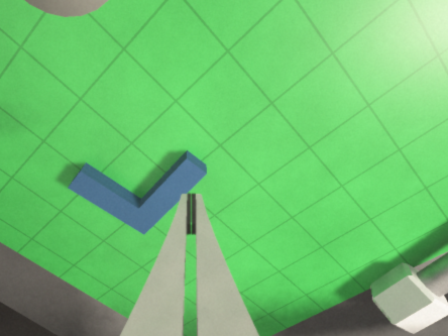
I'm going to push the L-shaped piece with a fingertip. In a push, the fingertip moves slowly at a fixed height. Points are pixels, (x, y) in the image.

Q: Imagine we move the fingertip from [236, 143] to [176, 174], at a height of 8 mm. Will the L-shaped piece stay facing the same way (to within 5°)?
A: Yes.
